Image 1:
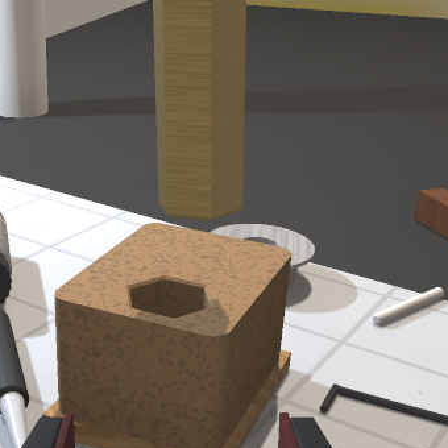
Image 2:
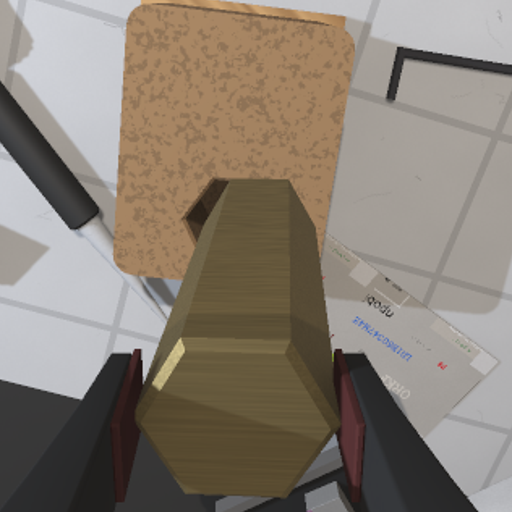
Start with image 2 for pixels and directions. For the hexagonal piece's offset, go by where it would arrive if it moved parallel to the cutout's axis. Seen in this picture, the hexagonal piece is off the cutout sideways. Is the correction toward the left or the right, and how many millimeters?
Toward the left, 6.3 mm

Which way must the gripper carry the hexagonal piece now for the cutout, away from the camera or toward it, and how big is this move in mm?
Away from the camera, 8.5 mm.

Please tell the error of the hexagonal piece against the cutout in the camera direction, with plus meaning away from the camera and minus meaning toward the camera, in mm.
-8.5 mm

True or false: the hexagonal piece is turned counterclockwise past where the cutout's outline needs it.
True

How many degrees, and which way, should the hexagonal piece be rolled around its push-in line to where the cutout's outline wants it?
7° clockwise.

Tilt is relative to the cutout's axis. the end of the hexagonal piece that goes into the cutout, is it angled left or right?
right

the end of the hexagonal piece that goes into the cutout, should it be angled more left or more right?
left
